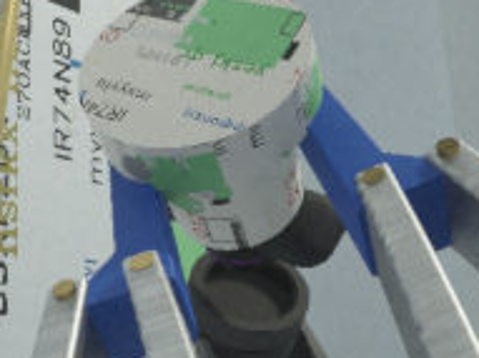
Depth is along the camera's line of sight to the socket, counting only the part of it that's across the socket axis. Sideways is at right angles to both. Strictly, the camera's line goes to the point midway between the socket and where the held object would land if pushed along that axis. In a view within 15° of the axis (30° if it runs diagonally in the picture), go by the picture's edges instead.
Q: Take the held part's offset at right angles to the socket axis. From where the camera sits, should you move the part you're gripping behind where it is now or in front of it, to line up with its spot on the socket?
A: In front
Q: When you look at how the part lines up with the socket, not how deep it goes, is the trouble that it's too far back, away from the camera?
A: Yes
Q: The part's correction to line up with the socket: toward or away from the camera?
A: Toward
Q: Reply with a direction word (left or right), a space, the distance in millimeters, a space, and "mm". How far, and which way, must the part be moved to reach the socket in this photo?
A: right 5 mm
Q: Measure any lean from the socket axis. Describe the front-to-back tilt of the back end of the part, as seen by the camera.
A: Leaning toward the camera
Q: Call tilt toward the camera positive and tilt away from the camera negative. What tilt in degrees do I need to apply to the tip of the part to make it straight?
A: +19°
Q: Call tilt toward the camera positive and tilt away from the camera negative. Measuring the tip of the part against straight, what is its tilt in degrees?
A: -19°
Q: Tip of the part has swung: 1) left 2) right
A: 2
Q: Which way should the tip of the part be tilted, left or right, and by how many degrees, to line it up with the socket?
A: Left, 20 degrees
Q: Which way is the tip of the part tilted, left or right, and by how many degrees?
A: Right, 20 degrees
